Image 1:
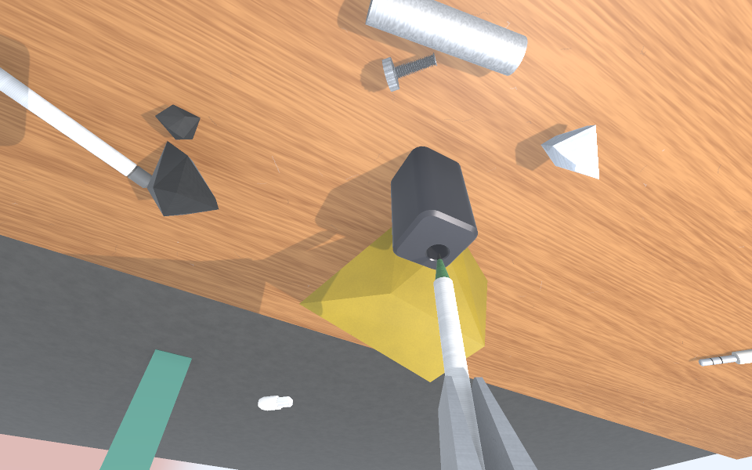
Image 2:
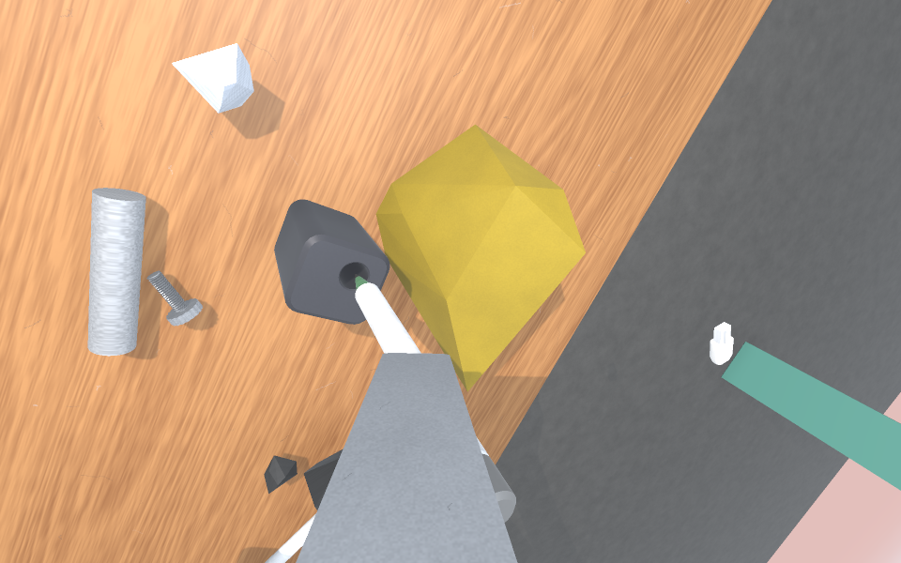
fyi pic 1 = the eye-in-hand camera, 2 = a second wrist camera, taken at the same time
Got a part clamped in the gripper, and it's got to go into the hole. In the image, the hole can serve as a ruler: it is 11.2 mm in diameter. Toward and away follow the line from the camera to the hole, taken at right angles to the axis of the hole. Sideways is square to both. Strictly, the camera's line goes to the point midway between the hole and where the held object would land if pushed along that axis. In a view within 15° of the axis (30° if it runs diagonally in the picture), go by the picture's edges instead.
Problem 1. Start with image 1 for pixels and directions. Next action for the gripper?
It's lined up and straight, so push it straight in.
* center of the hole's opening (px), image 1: (437,252)
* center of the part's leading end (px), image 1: (438,253)
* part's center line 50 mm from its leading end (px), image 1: (452,345)
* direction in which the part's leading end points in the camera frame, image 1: [0.01, -0.70, 0.71]
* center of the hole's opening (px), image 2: (354,276)
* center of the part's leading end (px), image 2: (355,274)
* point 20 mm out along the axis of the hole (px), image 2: (367,298)
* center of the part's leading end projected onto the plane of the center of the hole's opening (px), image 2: (355,274)
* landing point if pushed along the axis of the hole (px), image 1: (438,253)

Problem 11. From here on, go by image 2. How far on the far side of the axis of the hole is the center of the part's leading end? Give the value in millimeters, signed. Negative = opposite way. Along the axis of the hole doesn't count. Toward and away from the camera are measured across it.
0
